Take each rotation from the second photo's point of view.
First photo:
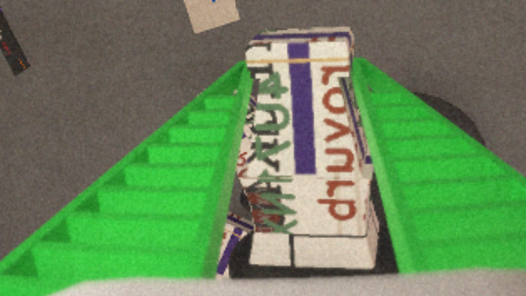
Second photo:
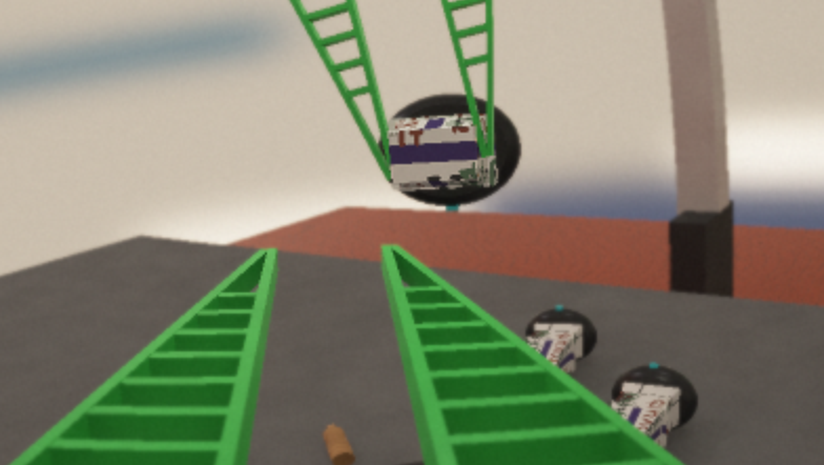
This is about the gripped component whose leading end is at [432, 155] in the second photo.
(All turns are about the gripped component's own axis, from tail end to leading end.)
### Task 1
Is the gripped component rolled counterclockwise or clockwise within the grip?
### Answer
Clockwise
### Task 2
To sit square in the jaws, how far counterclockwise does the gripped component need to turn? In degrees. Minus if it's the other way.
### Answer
10
